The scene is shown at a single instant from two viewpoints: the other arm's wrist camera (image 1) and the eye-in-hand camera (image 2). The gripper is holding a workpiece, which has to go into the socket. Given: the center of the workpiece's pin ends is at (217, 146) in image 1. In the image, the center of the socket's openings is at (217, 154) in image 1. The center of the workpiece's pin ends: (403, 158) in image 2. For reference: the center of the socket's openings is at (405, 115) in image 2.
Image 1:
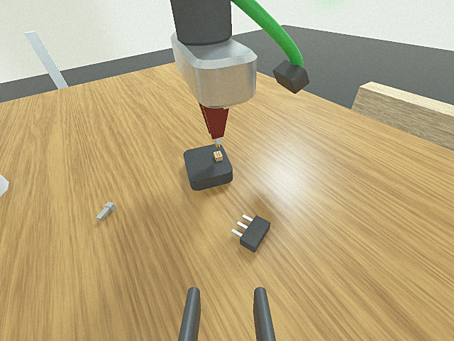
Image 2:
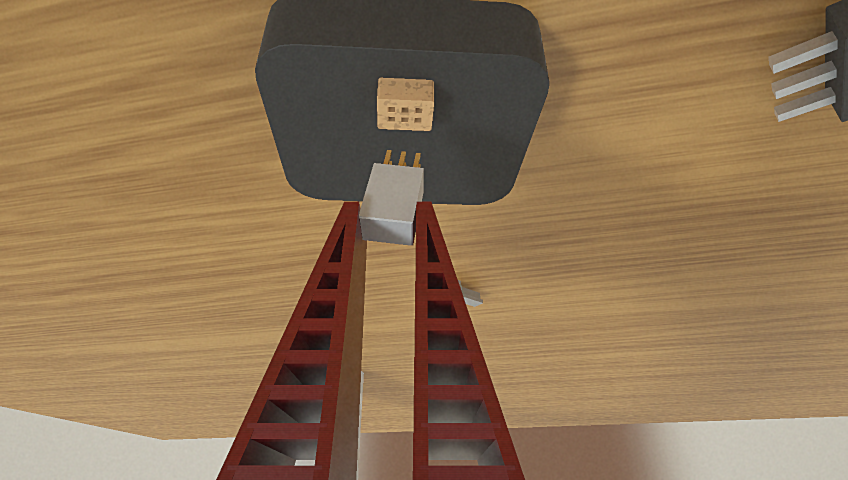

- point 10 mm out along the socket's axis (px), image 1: (217, 149)
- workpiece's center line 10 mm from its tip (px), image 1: (217, 140)
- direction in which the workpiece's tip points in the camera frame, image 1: [-0.04, 0.84, 0.54]
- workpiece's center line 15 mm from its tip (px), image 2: (393, 203)
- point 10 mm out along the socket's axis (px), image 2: (404, 145)
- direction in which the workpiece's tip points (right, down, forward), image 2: [0.14, -0.78, 0.62]
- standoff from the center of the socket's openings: 15 mm
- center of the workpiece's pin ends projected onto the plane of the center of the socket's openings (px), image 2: (405, 113)
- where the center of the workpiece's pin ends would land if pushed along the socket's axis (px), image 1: (218, 154)
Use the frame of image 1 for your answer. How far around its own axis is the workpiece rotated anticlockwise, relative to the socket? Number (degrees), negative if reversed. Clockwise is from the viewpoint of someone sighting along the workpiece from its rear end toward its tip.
+3
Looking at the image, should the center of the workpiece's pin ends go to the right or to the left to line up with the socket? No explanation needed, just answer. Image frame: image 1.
left
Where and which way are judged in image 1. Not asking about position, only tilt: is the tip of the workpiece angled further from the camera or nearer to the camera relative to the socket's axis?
nearer
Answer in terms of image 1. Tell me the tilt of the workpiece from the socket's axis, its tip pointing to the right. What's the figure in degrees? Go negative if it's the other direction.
-7
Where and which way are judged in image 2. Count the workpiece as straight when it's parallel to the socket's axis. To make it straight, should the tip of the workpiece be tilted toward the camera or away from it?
The tip should be tilted 8° toward the camera.
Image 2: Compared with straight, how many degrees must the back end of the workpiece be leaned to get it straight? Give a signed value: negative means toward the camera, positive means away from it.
+8°
